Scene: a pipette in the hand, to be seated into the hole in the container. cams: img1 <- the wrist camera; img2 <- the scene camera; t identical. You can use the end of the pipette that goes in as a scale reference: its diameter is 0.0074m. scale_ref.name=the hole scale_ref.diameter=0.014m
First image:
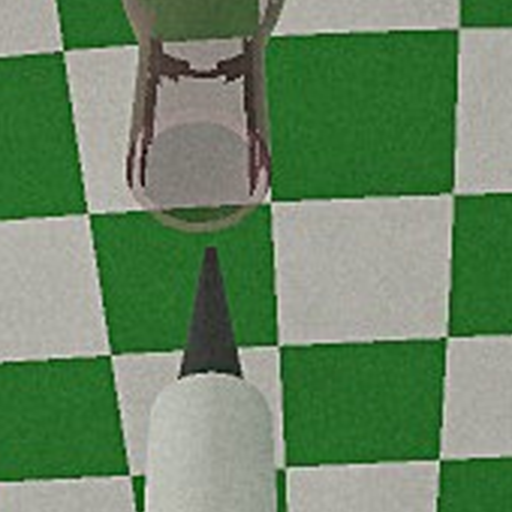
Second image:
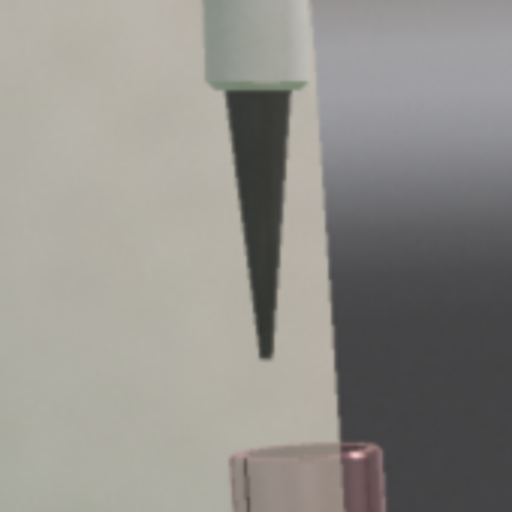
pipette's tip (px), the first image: (210, 251)
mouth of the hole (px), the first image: (198, 173)
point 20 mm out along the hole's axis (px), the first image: (196, 270)
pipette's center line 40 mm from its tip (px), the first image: (210, 483)
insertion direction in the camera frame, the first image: [0.00, -0.70, 0.71]
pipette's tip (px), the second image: (266, 358)
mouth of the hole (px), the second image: (305, 450)
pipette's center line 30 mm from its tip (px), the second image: (258, 92)
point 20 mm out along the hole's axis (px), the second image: (293, 275)
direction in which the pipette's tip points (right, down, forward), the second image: [-0.01, 0.98, 0.20]
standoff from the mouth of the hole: 10.6 mm
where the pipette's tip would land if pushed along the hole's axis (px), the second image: (272, 450)
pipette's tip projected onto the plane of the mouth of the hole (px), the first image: (211, 202)

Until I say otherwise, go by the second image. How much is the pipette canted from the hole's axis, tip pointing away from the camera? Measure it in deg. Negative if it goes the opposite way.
3

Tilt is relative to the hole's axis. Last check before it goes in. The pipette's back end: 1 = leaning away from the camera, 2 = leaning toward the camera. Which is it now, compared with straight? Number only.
2

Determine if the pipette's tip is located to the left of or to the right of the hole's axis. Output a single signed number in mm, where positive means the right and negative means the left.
-3.7

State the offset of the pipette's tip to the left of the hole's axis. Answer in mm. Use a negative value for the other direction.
3.7

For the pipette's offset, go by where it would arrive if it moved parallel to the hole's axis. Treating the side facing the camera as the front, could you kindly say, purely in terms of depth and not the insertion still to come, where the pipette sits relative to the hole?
Behind it
